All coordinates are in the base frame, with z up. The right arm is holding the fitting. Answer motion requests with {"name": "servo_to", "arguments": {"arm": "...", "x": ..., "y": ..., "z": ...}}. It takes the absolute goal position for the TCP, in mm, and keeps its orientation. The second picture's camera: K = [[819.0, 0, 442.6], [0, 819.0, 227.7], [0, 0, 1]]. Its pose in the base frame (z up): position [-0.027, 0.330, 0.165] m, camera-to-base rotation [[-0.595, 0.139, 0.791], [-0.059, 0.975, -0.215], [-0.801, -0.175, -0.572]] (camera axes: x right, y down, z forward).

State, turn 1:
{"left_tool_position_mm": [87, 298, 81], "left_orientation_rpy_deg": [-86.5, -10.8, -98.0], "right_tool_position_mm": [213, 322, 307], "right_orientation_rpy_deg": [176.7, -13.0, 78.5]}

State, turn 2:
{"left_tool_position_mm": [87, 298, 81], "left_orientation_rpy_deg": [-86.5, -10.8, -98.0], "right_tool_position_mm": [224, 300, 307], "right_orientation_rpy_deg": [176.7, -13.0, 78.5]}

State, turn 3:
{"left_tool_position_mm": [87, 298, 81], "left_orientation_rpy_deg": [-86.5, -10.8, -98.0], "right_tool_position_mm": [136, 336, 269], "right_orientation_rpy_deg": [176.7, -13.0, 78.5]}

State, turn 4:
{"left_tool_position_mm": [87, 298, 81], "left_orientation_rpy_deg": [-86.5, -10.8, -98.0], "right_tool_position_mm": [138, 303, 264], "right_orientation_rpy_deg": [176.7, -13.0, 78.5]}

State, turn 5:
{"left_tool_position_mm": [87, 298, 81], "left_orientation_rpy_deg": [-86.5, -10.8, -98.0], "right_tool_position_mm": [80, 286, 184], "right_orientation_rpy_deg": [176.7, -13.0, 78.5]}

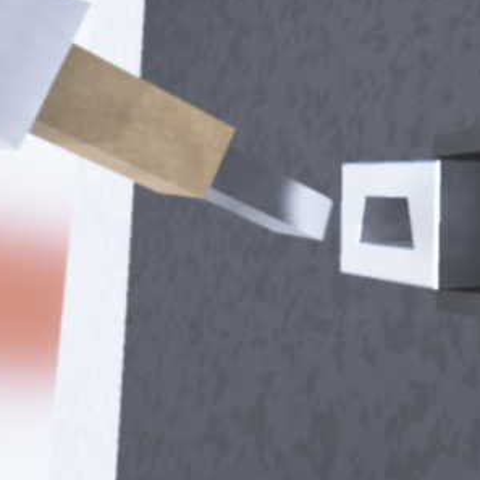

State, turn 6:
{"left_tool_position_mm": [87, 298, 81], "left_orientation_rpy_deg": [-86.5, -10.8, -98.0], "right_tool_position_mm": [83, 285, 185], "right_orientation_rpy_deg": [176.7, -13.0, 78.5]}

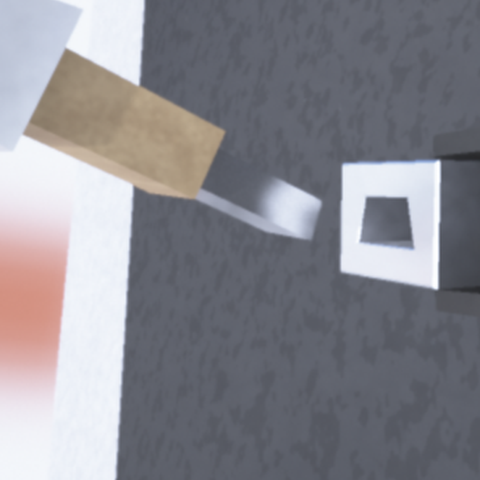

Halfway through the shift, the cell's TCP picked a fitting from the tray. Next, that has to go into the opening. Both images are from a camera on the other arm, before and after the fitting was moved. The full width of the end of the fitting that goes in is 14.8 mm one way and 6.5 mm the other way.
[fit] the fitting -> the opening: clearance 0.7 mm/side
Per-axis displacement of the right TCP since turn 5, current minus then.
[3, -1, 1]
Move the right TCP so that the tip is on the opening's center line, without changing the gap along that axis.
{"name": "servo_to", "arguments": {"arm": "right", "x": 76, "y": 287, "z": 185}}
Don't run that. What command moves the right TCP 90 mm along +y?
{"name": "servo_to", "arguments": {"arm": "right", "x": 83, "y": 375, "z": 185}}
